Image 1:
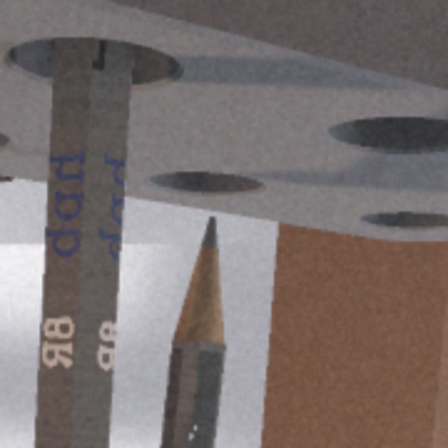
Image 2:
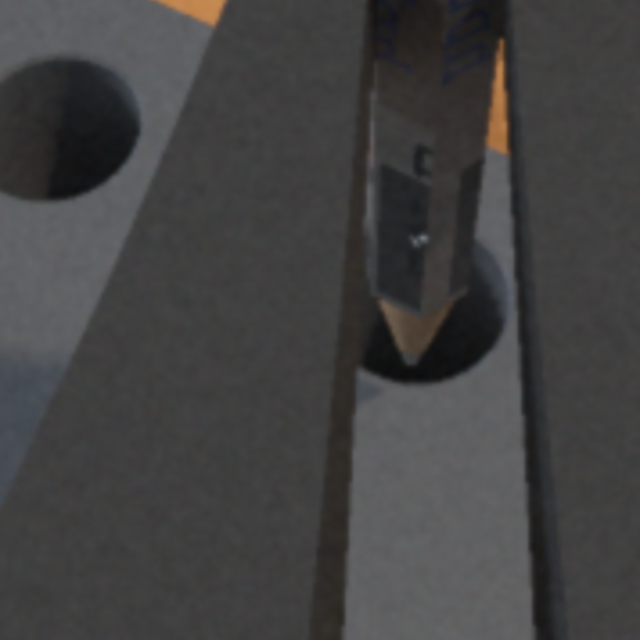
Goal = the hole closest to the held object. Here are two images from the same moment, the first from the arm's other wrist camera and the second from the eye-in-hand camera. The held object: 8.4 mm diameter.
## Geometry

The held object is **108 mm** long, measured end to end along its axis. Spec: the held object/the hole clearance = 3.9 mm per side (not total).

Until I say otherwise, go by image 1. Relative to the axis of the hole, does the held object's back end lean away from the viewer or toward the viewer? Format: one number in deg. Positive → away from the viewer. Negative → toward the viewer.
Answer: -1

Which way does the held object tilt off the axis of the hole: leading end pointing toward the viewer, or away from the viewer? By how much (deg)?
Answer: 1° away

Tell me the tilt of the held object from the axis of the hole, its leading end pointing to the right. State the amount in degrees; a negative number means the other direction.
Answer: 2

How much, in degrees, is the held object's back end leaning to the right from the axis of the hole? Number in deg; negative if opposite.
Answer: -2

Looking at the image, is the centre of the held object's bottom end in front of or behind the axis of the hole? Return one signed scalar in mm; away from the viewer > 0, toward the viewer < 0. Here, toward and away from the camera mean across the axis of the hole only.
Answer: -8.7

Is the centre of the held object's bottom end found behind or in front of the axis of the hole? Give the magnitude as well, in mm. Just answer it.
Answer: 8.7 mm in front
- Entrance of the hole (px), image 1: [205, 184]
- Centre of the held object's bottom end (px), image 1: [212, 217]
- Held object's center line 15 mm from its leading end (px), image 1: [200, 329]
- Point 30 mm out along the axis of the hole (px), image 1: [190, 398]
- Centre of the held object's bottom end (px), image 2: [410, 360]
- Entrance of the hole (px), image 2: [417, 297]
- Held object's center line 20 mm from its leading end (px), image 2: [419, 249]
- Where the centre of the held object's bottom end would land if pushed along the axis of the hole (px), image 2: [411, 389]
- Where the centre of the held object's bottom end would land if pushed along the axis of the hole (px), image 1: [215, 172]

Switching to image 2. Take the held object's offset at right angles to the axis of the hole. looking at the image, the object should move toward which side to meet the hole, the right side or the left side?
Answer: the right side

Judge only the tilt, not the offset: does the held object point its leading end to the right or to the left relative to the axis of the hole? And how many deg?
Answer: 2° left

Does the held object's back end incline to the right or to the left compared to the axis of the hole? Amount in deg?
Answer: 2° right
